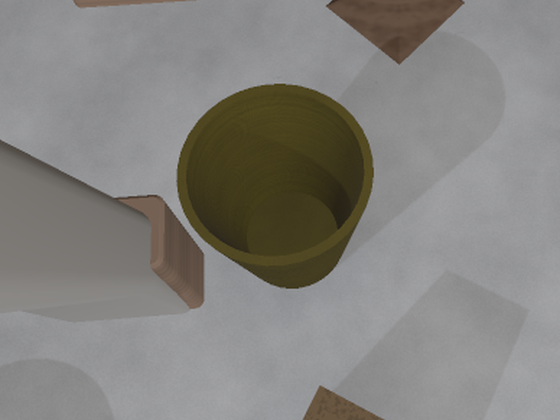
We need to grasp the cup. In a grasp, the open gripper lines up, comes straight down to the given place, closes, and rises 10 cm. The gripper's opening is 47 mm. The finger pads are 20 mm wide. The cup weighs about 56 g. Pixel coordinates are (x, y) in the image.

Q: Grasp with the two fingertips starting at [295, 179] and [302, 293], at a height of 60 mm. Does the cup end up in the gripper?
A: Yes
